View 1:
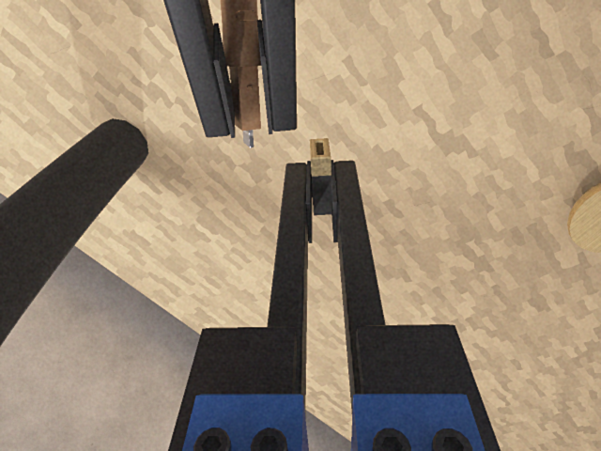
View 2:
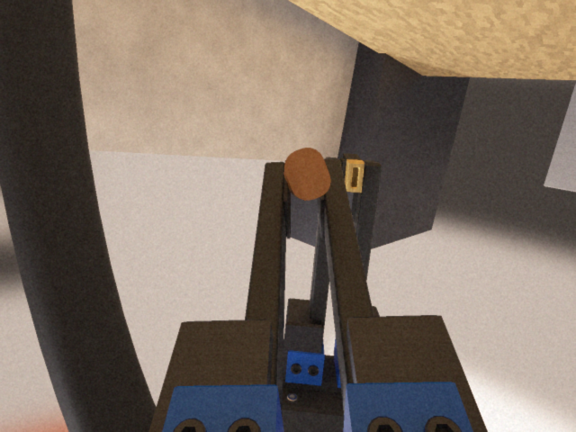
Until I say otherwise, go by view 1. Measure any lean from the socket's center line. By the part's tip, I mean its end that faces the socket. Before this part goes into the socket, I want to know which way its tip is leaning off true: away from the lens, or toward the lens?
Toward the lens

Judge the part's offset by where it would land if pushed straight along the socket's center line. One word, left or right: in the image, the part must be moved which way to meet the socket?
right

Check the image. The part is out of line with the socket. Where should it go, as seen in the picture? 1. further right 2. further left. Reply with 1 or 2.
1

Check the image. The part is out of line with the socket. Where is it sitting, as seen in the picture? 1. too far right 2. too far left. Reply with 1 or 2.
2

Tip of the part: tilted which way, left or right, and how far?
4° to the left

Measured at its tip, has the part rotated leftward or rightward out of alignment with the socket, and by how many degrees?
Leftward, 4°
